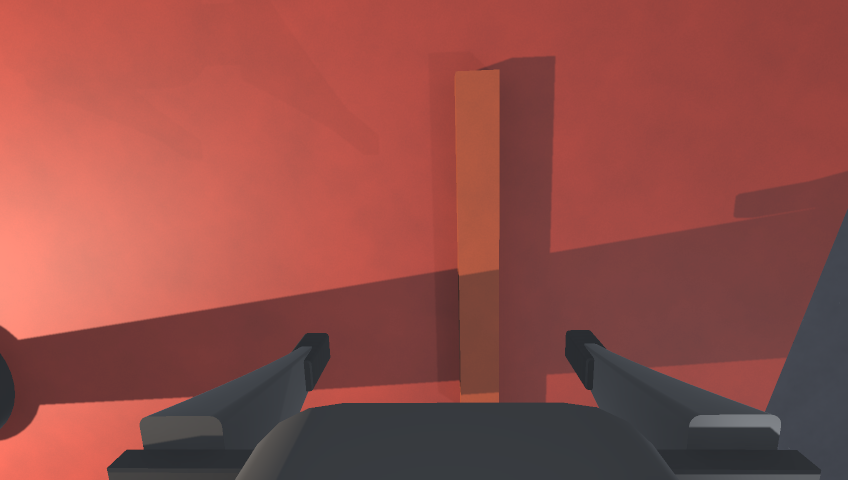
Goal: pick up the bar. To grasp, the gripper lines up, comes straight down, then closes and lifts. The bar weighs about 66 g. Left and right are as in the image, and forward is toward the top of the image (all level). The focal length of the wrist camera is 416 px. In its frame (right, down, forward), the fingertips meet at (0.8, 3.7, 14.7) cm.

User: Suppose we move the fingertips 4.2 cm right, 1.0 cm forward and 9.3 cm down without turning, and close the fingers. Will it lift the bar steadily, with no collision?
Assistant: Yes.
